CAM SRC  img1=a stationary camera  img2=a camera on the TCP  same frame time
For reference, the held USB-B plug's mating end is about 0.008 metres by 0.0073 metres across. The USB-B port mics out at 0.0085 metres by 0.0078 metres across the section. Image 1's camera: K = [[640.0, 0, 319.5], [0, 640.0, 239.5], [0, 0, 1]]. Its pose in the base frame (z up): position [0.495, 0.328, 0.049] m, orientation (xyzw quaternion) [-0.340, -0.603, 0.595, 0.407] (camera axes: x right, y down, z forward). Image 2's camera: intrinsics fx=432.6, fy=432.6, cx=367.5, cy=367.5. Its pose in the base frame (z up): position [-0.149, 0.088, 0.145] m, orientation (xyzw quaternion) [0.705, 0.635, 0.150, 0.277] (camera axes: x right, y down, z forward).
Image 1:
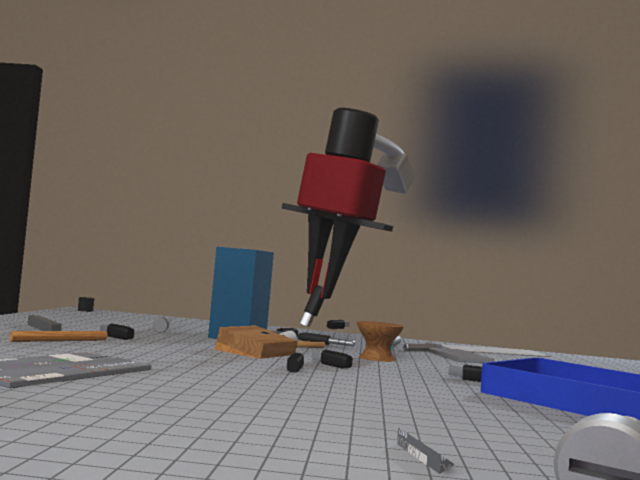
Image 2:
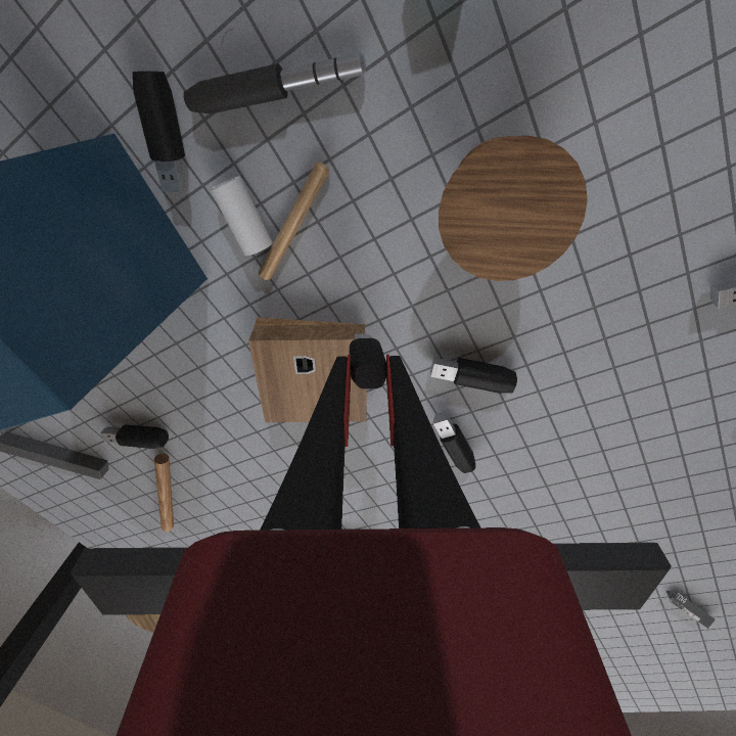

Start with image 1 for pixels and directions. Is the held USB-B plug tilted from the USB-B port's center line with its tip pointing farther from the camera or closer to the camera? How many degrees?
10.9 deg closer
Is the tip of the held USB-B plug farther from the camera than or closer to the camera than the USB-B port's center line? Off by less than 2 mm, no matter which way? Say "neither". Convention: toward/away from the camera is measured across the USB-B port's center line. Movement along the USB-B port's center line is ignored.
neither
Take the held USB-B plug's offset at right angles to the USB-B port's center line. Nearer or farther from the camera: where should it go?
nearer
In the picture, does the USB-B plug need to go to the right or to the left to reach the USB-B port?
It needs to go to the left.
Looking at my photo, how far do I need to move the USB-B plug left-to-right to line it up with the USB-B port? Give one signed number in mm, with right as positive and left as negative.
-36.1 mm
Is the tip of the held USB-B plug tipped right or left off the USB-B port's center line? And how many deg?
12.2 deg left
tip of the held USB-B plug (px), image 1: [305, 325]
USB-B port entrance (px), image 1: [265, 332]
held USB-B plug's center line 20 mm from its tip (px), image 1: [313, 306]
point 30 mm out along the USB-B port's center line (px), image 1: [271, 302]
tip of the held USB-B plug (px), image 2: [363, 342]
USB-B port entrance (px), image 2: [304, 365]
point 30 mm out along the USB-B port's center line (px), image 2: [296, 405]
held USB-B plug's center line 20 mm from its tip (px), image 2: [366, 357]
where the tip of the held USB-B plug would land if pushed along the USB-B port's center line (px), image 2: [363, 325]
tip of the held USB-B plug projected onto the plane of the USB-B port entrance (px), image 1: [302, 340]
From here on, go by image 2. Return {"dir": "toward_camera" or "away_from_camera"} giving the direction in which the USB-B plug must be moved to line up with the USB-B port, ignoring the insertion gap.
{"dir": "away_from_camera"}
